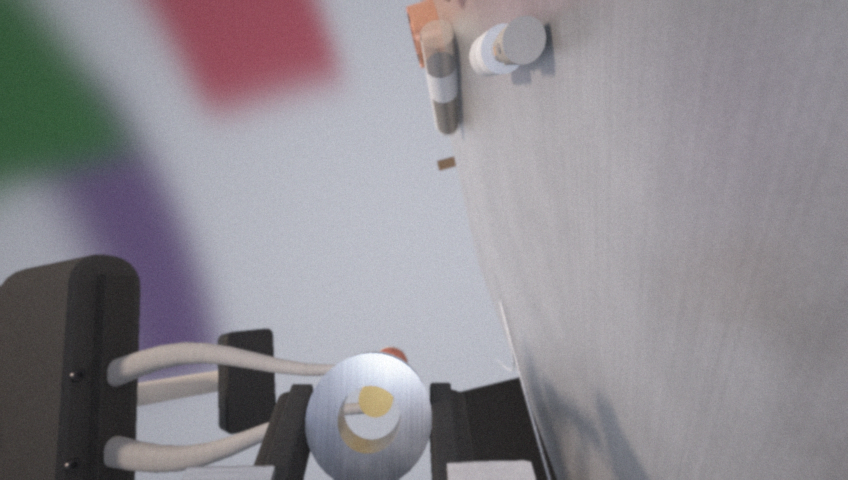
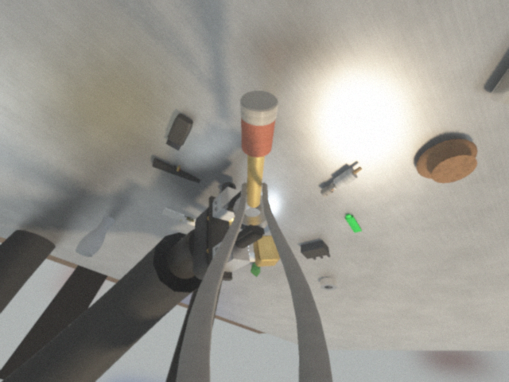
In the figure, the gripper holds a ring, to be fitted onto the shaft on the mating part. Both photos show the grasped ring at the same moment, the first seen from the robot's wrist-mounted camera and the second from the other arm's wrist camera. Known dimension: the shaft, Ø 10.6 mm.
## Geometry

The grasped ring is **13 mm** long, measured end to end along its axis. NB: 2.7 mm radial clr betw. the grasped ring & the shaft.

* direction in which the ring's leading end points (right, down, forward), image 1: [-0.06, 0.22, 0.97]
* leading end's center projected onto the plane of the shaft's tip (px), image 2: (252, 202)
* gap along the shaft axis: 0.97 cm
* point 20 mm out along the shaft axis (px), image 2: (252, 214)
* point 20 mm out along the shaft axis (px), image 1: (368, 416)
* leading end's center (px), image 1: (372, 408)
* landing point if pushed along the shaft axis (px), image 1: (375, 401)

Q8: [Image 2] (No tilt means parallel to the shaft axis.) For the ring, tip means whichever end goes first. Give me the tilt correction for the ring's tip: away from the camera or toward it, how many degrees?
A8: Away from the camera, 2°
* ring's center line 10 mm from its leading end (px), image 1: (370, 416)
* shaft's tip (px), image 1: (375, 399)
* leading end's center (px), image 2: (252, 208)
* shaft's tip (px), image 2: (253, 202)
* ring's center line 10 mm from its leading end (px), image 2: (252, 214)

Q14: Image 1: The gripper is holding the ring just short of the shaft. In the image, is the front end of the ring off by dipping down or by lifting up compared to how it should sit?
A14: down
